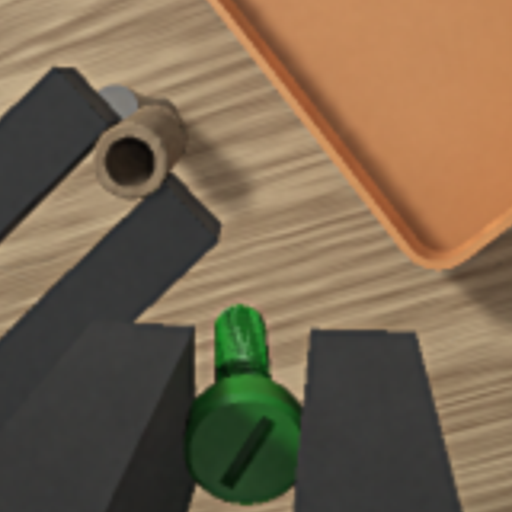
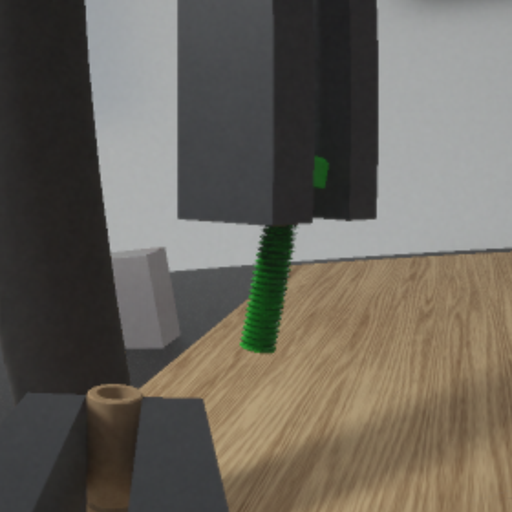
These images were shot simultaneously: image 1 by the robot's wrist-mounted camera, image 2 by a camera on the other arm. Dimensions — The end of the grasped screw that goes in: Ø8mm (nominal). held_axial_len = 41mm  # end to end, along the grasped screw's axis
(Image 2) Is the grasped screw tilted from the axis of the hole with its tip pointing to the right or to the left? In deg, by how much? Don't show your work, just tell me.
left, 5.8°

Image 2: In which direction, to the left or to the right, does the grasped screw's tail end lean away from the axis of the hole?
right

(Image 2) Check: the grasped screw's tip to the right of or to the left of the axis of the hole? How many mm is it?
right, 29.7 mm

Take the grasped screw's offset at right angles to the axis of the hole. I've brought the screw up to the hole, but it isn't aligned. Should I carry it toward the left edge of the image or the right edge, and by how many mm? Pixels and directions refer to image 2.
The left edge, 29.7 mm
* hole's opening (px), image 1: [129, 162]
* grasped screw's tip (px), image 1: [240, 327]
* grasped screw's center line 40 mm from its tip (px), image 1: [247, 449]
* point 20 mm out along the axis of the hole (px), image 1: [108, 183]
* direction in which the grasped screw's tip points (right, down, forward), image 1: [-0.12, -0.27, 0.96]
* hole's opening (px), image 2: [115, 392]
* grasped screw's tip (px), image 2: [257, 348]
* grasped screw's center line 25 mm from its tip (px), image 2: [279, 231]
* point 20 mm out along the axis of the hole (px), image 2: [118, 302]
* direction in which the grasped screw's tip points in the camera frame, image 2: [-0.15, 0.96, 0.23]
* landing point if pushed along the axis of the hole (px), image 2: [251, 403]
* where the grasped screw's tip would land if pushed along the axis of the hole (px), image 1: [243, 305]

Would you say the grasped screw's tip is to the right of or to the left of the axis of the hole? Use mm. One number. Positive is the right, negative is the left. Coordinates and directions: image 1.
17.8

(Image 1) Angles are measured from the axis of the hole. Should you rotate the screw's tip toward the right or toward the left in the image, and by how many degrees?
Toward the right, 4.0°

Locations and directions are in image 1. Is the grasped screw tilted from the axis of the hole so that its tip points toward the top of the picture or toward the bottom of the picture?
up

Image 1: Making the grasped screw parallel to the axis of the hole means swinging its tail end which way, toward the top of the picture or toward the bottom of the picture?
up
